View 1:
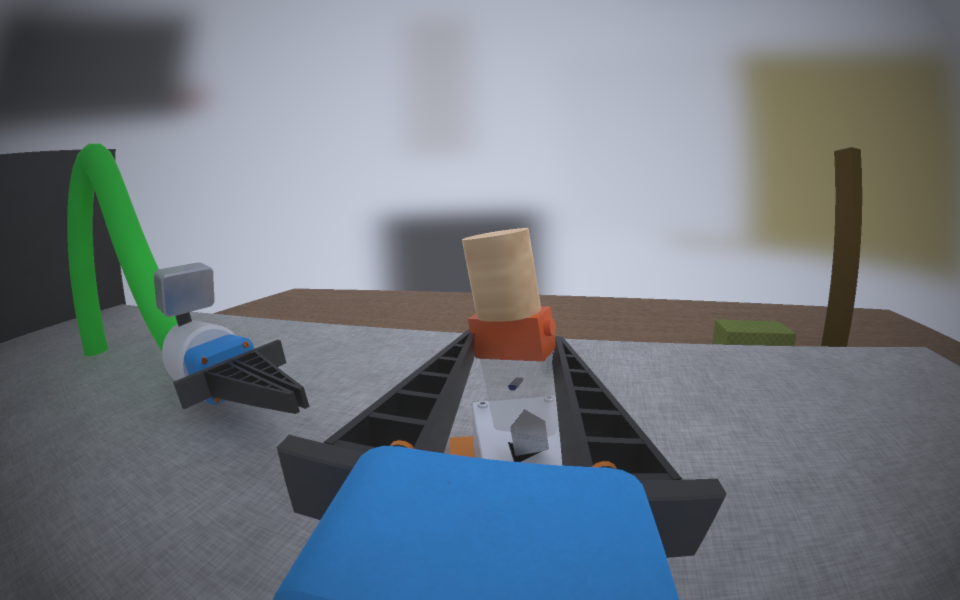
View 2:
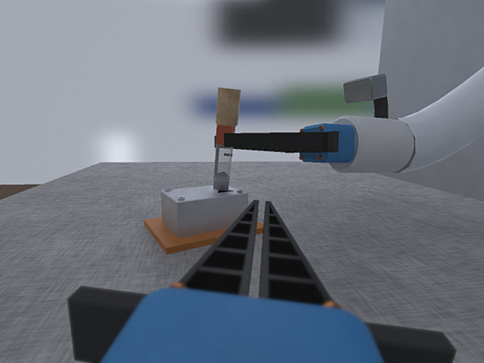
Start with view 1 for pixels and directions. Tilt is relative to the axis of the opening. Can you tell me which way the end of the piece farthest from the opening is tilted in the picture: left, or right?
Left
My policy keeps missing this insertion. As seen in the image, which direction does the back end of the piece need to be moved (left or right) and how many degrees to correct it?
Right, 9 degrees
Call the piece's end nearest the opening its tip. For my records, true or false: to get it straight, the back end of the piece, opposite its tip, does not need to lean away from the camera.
False
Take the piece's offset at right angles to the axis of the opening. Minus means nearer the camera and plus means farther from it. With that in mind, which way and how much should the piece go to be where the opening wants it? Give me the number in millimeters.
-1.4 mm
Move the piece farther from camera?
No
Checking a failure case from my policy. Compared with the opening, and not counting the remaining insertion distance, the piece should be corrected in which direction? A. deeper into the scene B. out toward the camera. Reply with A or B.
B
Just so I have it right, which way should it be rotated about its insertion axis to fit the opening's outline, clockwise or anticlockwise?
Anticlockwise
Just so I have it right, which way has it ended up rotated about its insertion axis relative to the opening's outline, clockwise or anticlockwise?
Clockwise
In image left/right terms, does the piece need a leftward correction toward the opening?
Yes
